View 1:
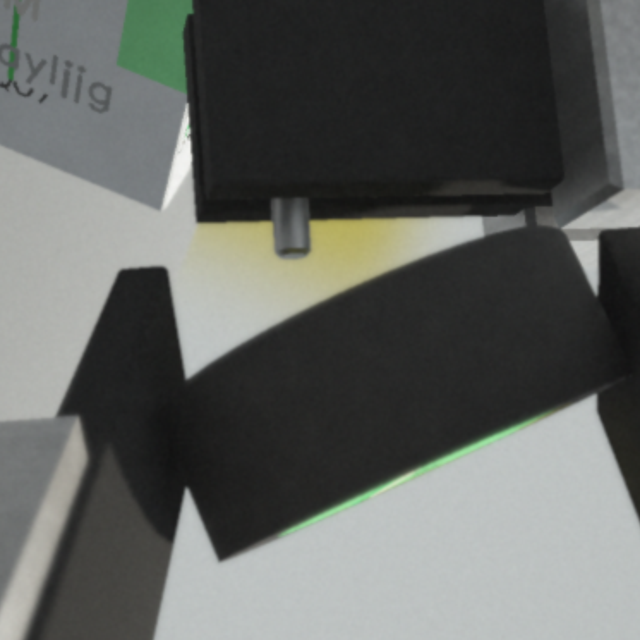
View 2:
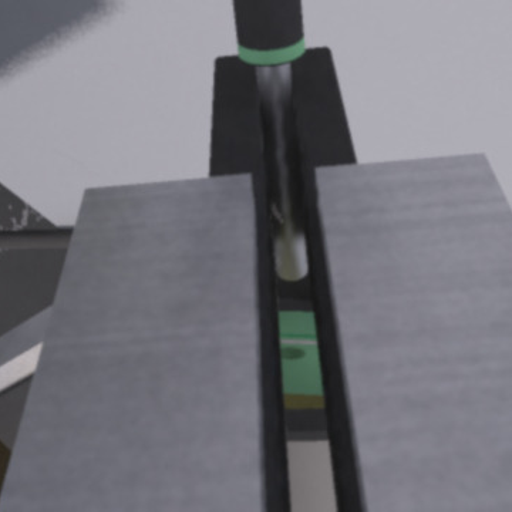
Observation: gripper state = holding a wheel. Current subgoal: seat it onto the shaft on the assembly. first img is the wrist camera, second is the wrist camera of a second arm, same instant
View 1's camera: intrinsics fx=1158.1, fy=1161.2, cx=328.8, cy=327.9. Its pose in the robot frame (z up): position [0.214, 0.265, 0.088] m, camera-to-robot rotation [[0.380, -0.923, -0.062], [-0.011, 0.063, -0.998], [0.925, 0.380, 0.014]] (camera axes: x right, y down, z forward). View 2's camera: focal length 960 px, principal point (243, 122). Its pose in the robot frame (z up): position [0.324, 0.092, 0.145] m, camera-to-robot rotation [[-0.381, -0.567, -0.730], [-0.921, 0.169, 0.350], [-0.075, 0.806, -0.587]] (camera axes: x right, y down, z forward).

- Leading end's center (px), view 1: (360, 325)
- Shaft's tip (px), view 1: (293, 256)
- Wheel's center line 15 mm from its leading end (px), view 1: (417, 451)
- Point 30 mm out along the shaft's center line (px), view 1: (311, 531)
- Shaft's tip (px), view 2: (292, 274)
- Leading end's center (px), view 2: (289, 353)
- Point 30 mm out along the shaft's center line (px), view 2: (307, 432)
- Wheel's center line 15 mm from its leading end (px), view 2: (289, 456)
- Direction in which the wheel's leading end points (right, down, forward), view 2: [0.00, -0.99, -0.14]
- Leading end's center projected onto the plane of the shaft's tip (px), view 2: (285, 305)
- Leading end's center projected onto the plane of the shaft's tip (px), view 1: (355, 253)

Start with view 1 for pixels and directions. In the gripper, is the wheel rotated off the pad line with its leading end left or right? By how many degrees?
Left, 20°

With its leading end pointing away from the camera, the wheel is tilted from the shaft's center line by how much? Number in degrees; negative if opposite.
1

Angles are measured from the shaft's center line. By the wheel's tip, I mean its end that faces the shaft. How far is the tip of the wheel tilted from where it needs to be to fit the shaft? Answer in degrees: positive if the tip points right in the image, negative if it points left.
-20°

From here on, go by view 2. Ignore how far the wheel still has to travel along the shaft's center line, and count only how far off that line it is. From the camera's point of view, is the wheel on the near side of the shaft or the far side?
The near side.

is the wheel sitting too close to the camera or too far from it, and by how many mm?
too close to the camera, 7 mm

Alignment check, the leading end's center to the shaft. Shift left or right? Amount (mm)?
Right, 1 mm

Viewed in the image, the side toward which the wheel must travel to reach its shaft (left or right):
Right

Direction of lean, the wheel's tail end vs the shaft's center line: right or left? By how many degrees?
Left, 5°
